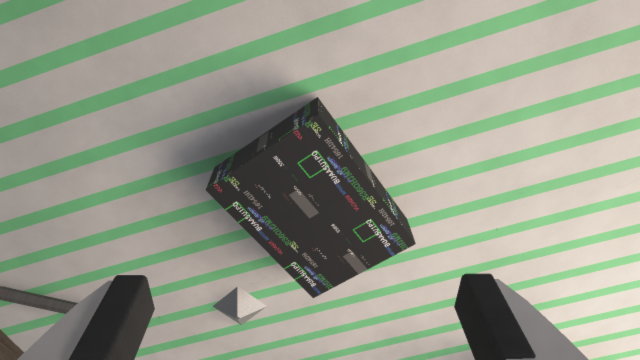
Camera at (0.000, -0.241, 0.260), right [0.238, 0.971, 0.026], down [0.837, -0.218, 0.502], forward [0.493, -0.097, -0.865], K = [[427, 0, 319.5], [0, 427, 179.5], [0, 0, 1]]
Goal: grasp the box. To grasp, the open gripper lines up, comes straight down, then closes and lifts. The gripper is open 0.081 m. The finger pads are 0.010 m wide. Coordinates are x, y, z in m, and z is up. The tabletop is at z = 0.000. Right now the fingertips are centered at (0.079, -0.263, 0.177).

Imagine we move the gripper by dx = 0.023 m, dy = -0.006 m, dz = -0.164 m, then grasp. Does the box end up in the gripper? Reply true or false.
false

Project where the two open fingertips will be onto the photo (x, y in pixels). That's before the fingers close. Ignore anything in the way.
(242, 128) and (371, 129)

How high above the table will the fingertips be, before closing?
0.013 m

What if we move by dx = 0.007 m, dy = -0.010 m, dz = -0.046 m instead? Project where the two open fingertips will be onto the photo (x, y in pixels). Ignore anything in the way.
(172, 219) and (393, 219)
